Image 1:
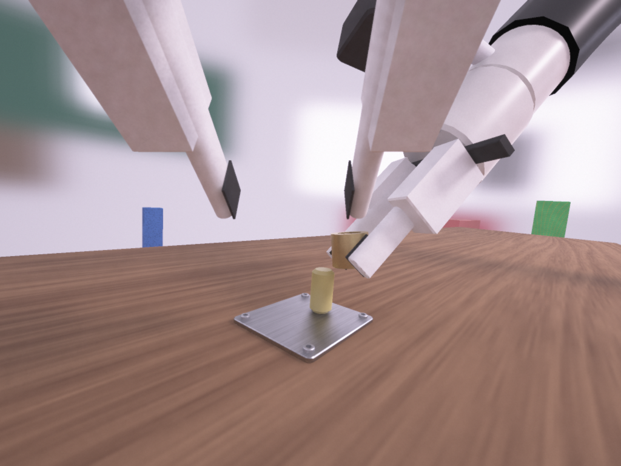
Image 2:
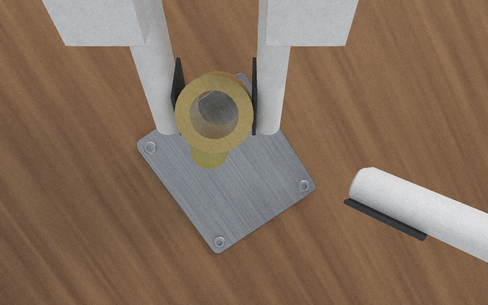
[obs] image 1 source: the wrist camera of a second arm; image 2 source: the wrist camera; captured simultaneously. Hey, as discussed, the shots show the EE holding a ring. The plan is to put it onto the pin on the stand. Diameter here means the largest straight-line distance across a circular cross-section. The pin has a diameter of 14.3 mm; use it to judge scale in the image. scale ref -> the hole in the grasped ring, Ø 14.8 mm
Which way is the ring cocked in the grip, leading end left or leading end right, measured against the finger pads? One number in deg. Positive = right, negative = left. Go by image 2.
0
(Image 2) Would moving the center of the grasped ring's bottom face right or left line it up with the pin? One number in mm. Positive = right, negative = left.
-3.7
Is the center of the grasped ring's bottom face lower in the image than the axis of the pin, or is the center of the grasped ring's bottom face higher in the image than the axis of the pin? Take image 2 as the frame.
higher
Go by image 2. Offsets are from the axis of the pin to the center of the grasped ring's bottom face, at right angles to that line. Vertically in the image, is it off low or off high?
High
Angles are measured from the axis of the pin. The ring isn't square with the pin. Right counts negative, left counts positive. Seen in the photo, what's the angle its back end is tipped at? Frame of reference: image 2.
5°
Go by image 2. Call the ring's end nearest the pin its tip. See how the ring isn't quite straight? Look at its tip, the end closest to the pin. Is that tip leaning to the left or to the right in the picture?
Right
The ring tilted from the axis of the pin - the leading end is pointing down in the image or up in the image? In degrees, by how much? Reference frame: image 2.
up, 6 degrees
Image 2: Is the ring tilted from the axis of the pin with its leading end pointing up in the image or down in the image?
up
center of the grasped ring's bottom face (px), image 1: (350, 265)
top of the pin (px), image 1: (323, 269)
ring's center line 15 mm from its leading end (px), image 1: (349, 242)
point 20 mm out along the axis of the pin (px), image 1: (326, 238)
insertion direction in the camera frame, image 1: [-0.07, 0.99, 0.11]
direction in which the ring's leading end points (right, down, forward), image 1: [0.06, 1.00, 0.06]
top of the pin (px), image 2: (209, 151)
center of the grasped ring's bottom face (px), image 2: (218, 105)
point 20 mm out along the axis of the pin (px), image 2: (208, 161)
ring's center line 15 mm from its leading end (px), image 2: (215, 111)
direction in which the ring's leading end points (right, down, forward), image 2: [0.00, -0.27, 0.96]
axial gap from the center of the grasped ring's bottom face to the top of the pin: 3.3 mm
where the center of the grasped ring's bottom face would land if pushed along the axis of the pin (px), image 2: (218, 104)
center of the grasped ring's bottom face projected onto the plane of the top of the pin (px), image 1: (350, 270)
